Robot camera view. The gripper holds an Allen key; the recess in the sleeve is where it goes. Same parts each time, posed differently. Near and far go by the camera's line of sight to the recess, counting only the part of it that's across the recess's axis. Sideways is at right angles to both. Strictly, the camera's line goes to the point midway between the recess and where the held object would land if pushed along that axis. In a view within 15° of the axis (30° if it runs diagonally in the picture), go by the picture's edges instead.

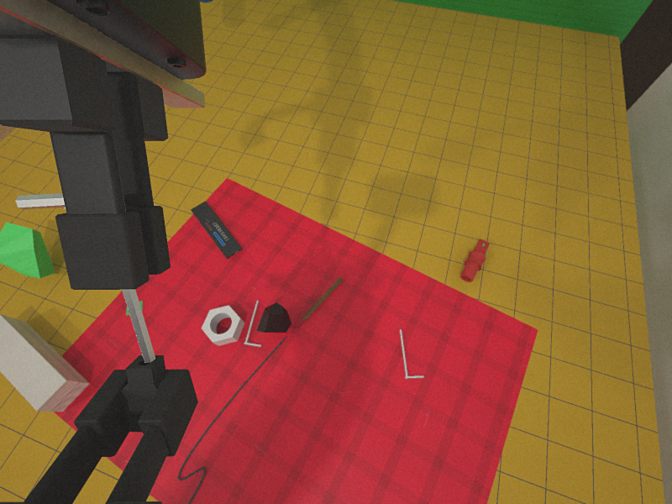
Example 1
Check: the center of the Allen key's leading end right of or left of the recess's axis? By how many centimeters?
right, 0.14 cm
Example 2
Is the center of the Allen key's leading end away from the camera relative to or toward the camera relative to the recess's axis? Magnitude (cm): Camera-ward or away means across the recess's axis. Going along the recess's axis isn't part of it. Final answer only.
toward, 0.10 cm
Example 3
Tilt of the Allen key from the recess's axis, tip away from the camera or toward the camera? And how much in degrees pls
away, 6 deg
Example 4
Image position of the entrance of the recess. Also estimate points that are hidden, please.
(145, 361)
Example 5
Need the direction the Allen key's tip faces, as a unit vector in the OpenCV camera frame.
[0.02, 0.93, 0.38]

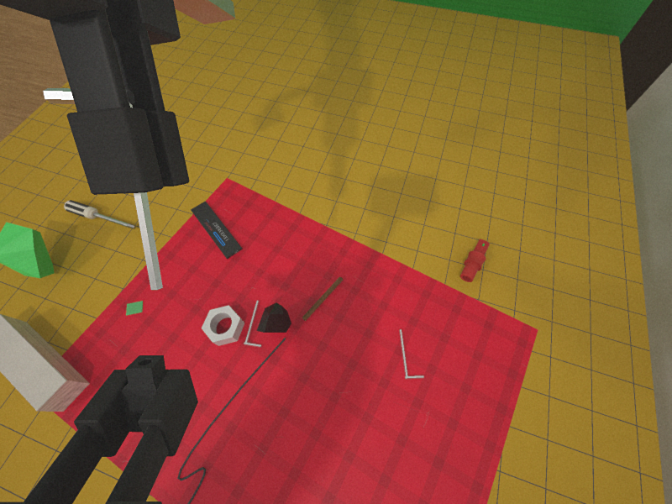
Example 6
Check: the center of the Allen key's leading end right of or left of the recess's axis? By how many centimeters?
right, 0.63 cm
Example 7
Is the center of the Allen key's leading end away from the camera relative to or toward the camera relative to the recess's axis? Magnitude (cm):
toward, 0.40 cm
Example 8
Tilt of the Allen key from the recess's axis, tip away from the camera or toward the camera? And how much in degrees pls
away, 4 deg
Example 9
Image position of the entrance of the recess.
(145, 361)
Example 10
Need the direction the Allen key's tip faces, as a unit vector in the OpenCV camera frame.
[-0.02, 0.95, 0.31]

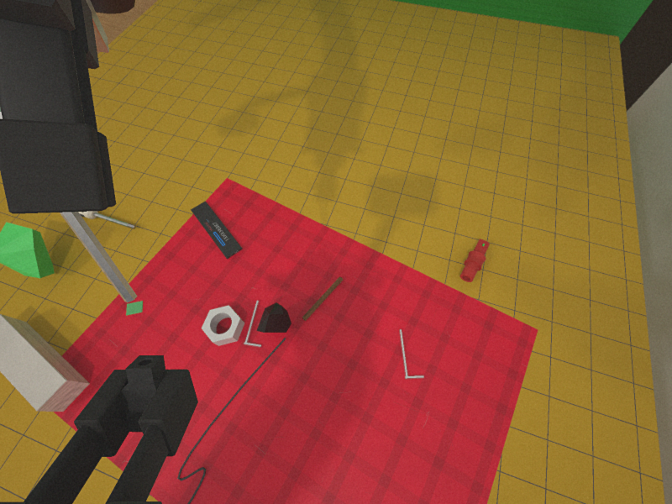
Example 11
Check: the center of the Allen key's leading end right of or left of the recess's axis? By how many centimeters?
left, 0.08 cm
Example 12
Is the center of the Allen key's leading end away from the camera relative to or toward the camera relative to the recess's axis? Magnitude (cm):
toward, 0.08 cm
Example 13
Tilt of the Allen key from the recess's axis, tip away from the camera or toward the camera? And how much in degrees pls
away, 7 deg
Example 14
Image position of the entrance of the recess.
(145, 361)
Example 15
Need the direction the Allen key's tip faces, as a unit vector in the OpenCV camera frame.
[0.22, 0.83, 0.51]

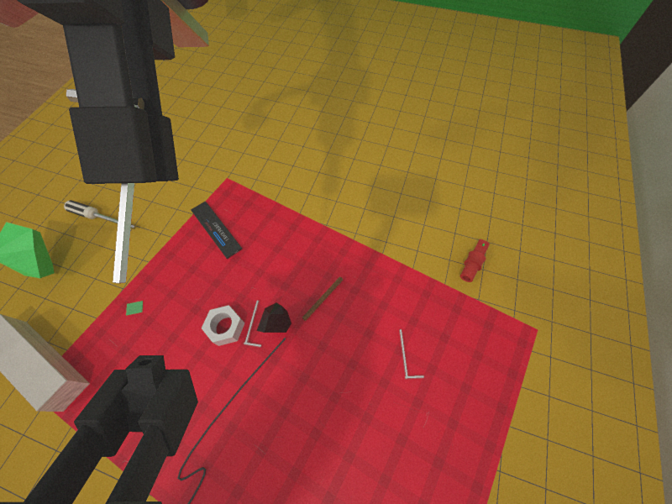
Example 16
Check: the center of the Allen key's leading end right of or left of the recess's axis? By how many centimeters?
left, 0.30 cm
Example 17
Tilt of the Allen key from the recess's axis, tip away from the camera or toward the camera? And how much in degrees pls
toward, 5 deg
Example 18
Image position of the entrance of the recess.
(145, 361)
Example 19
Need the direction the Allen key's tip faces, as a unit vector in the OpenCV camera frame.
[-0.12, 0.99, 0.05]

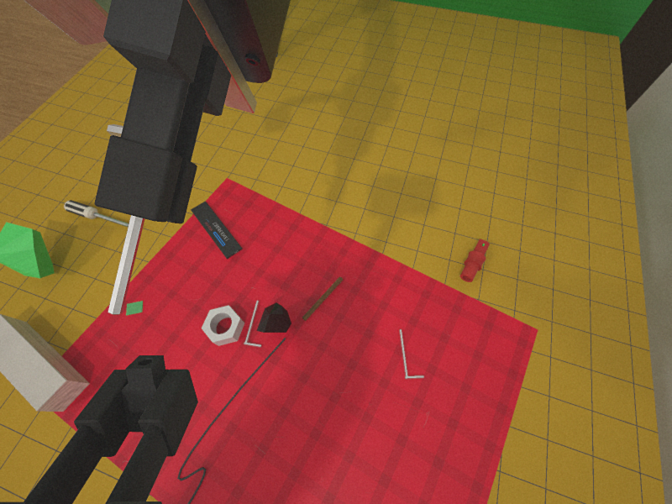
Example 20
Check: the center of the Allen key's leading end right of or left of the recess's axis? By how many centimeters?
left, 0.54 cm
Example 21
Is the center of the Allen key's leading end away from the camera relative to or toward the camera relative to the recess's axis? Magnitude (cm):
toward, 0.14 cm
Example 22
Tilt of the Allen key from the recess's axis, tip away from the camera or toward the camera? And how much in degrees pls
toward, 1 deg
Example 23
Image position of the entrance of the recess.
(145, 361)
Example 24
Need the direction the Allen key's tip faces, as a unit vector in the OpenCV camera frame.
[-0.25, 0.97, 0.04]

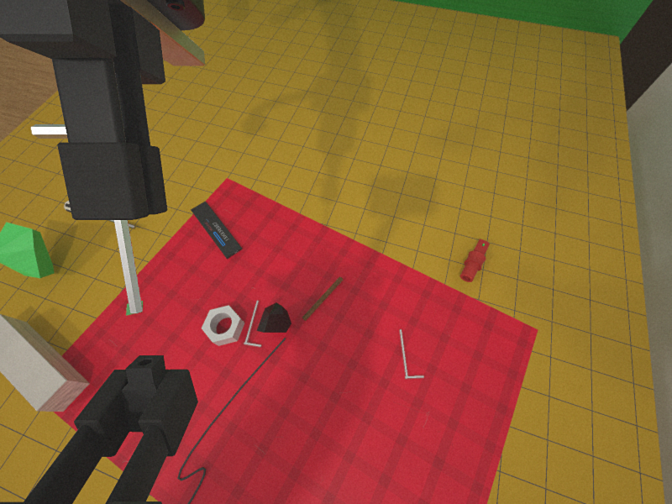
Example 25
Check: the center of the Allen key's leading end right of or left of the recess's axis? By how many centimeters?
0.00 cm
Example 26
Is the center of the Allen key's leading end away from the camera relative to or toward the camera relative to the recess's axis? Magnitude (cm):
0.00 cm
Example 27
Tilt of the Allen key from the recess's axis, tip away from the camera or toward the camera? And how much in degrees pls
0 deg
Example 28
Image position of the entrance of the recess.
(145, 361)
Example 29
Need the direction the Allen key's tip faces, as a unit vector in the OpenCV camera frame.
[0.00, 0.97, 0.25]

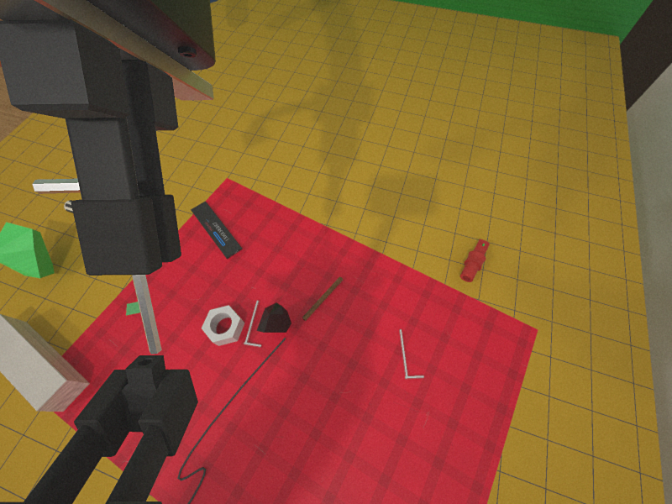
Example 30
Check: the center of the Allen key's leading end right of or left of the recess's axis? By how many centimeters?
right, 0.33 cm
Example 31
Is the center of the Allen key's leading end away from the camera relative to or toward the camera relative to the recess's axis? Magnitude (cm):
toward, 0.23 cm
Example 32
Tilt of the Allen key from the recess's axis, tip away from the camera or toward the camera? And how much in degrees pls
away, 4 deg
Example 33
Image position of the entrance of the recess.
(145, 361)
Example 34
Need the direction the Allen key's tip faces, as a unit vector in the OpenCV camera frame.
[0.00, 0.94, 0.33]

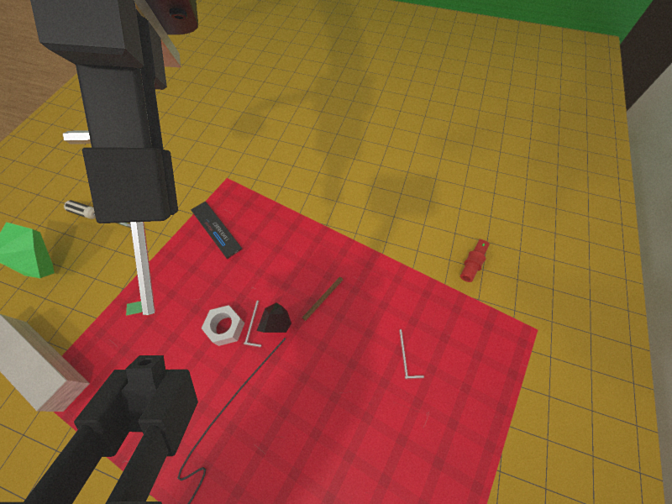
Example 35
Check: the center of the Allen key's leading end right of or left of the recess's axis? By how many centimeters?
right, 0.32 cm
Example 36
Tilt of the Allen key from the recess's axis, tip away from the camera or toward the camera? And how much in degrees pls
toward, 2 deg
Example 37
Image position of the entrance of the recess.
(145, 361)
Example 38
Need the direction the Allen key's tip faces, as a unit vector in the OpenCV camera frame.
[0.00, 0.98, 0.21]
